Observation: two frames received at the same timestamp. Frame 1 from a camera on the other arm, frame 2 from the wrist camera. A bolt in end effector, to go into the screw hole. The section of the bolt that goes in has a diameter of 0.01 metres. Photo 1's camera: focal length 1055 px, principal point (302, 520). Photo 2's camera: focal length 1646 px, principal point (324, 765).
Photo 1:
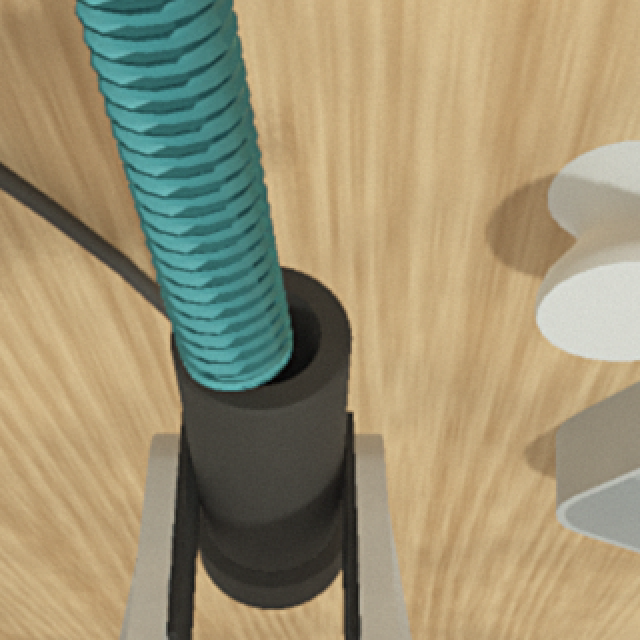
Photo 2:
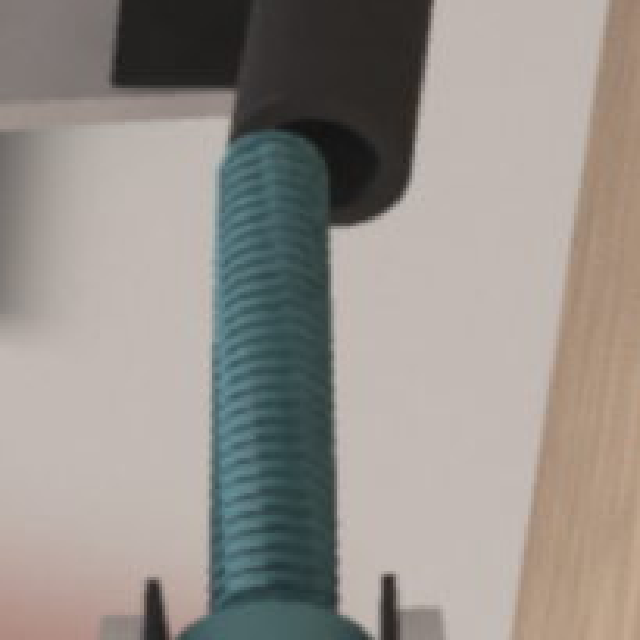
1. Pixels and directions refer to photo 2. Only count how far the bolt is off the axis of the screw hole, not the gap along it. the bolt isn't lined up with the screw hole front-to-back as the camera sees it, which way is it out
forward, toward the camera
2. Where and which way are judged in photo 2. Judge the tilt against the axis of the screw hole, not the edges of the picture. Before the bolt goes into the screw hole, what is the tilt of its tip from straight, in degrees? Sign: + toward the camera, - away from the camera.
-8°
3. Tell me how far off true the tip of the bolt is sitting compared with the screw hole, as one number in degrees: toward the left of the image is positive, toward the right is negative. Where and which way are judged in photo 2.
7°
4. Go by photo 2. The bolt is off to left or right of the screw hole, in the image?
Left
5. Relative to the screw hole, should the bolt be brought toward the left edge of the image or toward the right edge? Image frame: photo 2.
It should be brought toward the right edge.
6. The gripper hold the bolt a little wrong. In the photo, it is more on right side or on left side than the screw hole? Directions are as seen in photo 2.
Left side
